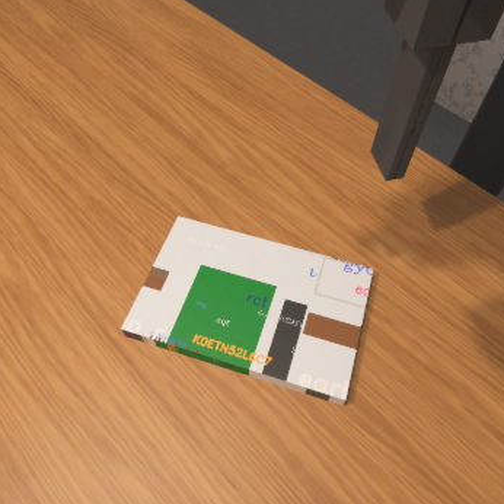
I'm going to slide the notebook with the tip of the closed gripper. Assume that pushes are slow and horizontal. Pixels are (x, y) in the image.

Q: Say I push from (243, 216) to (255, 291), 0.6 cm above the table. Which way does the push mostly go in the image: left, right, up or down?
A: down

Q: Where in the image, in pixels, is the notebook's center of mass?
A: (252, 301)

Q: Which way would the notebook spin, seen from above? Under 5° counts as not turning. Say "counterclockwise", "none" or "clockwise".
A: none
